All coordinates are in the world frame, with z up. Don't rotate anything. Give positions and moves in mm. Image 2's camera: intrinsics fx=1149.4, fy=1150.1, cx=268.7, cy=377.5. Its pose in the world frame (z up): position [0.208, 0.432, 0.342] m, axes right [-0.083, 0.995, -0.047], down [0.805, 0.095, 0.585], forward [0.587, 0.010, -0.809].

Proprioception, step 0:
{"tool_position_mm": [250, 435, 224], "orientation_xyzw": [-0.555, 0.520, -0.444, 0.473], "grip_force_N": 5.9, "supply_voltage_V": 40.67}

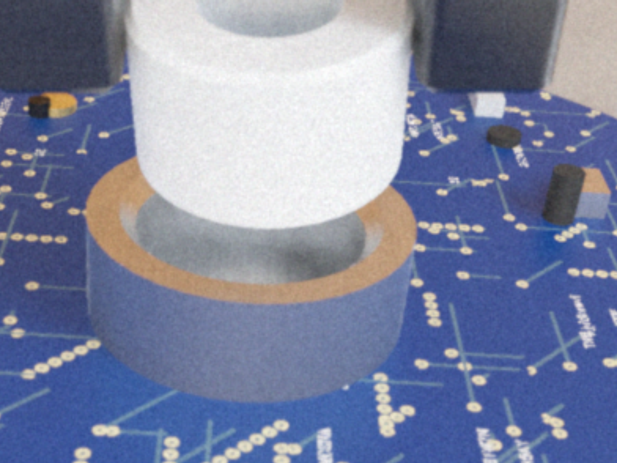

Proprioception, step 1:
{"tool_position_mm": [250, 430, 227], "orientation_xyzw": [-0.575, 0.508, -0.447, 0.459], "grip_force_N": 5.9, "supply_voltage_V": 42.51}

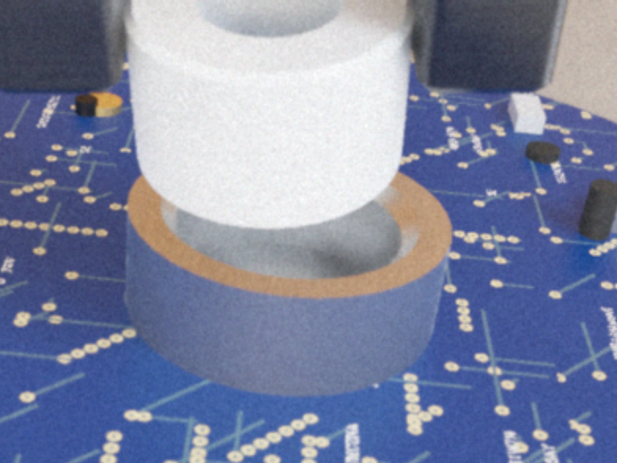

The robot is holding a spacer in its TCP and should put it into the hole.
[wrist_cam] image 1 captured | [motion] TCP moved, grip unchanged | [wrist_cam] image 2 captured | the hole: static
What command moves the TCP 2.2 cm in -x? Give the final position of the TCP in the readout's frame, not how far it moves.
[228, 430, 227]
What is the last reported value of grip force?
5.9 N
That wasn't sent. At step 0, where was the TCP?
[250, 435, 224]
